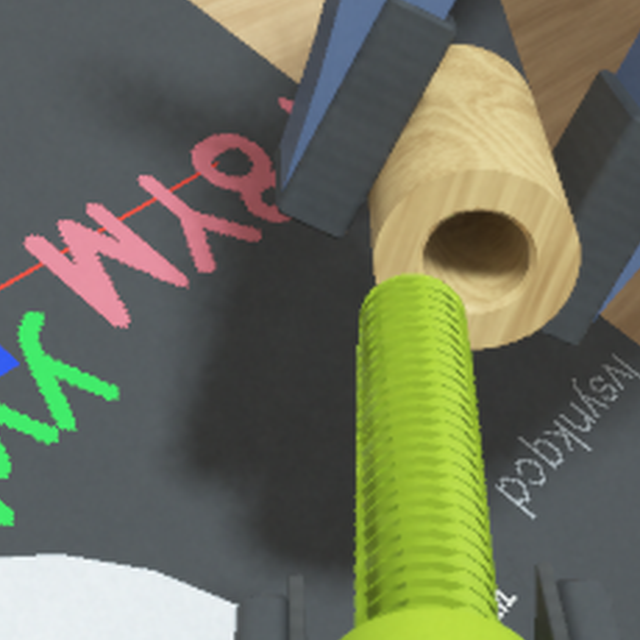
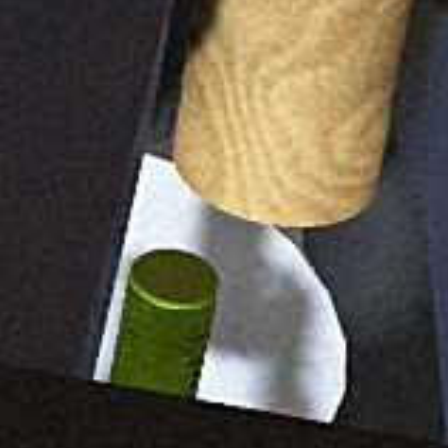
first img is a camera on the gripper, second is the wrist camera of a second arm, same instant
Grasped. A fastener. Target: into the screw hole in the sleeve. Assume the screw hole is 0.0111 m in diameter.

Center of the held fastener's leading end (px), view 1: (412, 317)
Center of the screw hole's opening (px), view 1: (477, 261)
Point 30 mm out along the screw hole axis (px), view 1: (513, 446)
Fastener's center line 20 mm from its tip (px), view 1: (419, 455)
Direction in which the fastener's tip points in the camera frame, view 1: [0.02, -0.39, 0.92]
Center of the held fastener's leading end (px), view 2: (175, 275)
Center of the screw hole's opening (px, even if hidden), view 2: (275, 165)
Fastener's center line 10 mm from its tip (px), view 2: (160, 350)
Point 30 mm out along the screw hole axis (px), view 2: (232, 400)
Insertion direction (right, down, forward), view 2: [0.15, -0.92, -0.36]
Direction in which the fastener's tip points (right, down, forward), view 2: [0.18, -0.91, -0.38]
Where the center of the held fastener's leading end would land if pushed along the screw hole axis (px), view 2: (195, 149)
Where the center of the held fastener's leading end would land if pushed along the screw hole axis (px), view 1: (402, 233)
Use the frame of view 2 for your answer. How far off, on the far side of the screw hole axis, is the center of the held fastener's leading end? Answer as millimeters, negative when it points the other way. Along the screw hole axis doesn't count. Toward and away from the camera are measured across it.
0.3
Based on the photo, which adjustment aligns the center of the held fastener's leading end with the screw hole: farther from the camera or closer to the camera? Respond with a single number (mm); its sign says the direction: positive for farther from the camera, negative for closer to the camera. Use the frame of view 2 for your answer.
-0.3
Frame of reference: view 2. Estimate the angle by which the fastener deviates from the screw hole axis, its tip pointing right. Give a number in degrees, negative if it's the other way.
2
